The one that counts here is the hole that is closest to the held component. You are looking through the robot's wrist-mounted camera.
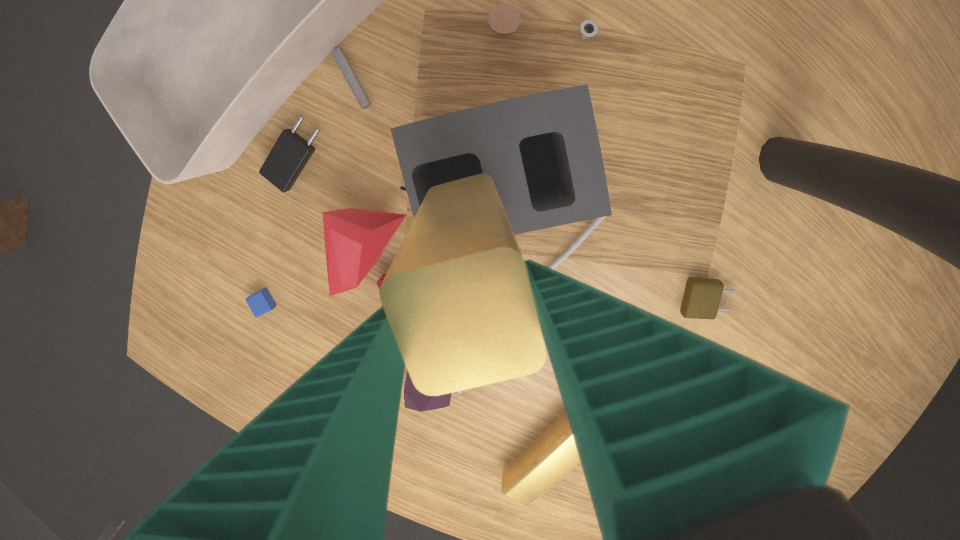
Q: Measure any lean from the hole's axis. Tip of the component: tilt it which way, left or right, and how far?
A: 5° to the right

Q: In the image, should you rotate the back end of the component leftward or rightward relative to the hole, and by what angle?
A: Leftward, 5°

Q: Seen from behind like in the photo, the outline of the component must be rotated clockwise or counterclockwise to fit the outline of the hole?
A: clockwise

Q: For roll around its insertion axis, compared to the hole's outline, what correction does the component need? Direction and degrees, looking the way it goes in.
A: Clockwise 2°

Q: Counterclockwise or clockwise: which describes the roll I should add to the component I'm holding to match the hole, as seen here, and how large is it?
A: Clockwise, 2°.

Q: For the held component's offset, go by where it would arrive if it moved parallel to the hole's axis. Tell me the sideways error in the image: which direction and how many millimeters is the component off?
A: Right, 8.8 mm

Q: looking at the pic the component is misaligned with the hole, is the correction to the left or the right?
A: to the left

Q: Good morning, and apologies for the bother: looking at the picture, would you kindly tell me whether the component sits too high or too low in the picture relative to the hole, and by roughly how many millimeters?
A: Too low, by 11.0 mm

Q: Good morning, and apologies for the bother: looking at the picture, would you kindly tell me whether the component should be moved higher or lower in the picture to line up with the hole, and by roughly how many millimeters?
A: Higher, by 11.0 mm
